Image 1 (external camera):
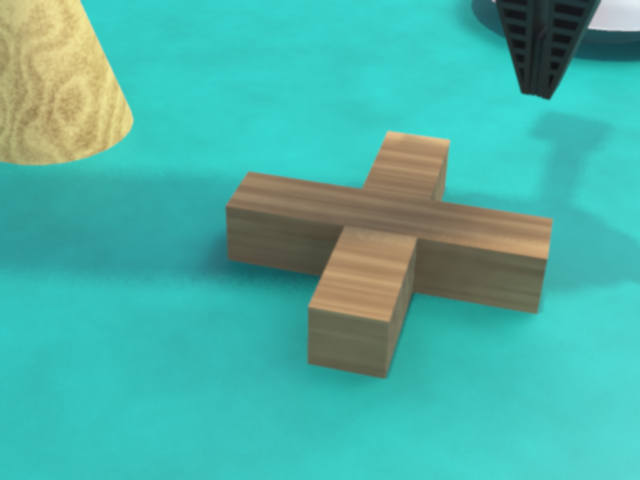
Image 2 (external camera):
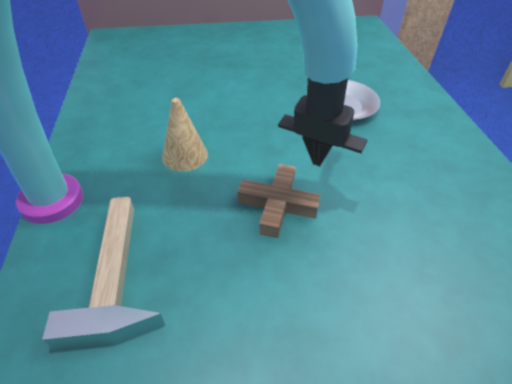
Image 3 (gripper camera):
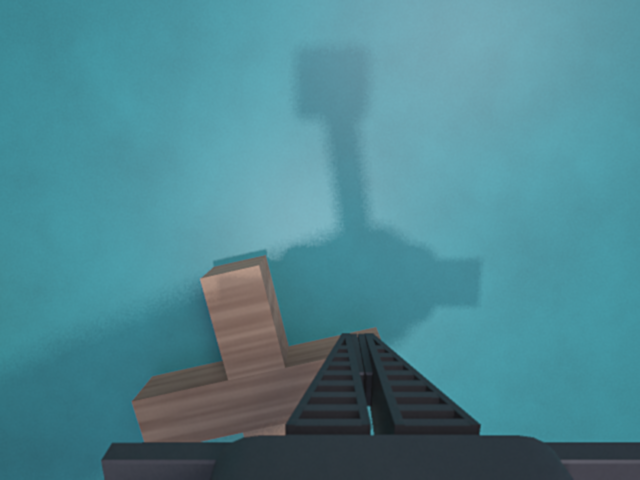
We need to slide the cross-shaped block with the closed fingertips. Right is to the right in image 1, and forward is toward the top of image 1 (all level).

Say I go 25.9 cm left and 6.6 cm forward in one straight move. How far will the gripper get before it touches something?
All the way
